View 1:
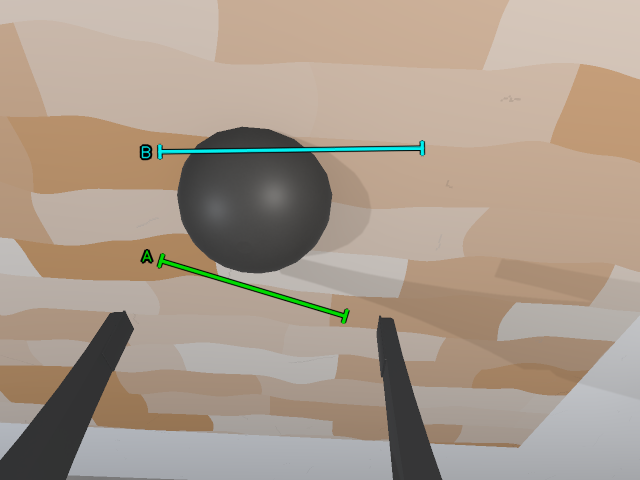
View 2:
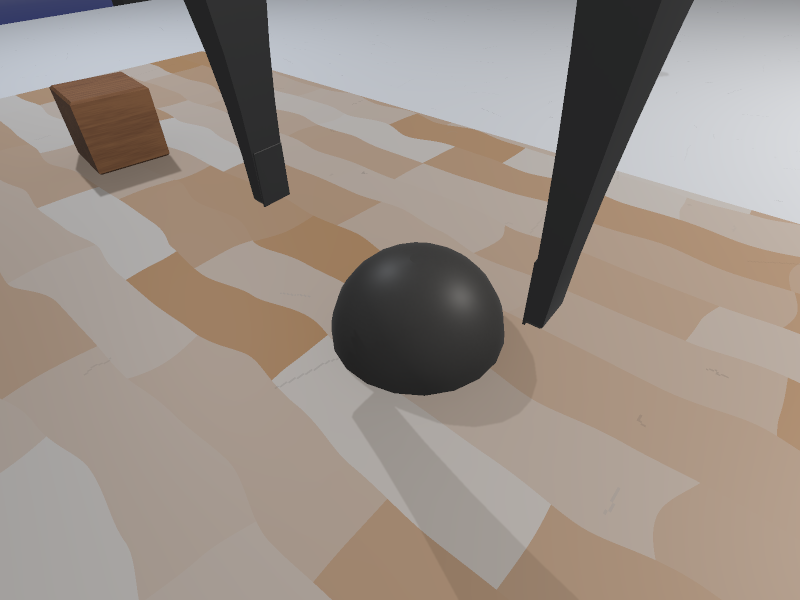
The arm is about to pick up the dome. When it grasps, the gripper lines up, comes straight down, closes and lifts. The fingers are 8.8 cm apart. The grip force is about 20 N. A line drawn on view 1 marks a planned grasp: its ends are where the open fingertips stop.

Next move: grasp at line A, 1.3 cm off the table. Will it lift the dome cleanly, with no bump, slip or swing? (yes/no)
no
